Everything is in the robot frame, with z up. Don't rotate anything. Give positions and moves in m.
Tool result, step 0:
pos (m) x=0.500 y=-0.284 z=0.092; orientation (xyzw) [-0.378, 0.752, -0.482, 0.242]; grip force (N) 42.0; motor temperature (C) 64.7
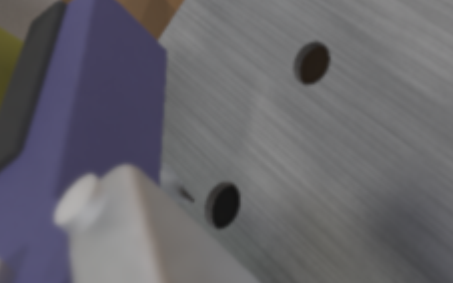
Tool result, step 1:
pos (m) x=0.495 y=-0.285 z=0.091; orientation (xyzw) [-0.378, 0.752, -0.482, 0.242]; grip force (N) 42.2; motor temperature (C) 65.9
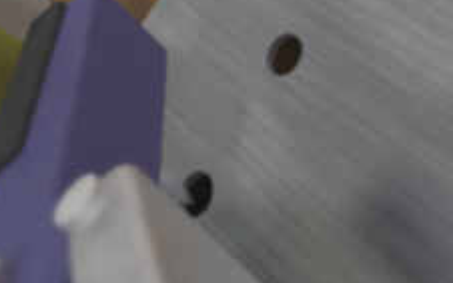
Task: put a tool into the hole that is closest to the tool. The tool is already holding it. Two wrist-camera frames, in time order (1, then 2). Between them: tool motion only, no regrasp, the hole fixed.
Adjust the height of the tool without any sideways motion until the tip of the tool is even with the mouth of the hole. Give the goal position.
x=0.495 y=-0.285 z=0.090

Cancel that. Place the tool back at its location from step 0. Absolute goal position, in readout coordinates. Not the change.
x=0.500 y=-0.284 z=0.092

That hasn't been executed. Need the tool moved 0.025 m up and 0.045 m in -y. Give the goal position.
x=0.495 y=-0.330 z=0.116

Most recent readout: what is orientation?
[-0.378, 0.752, -0.482, 0.242]
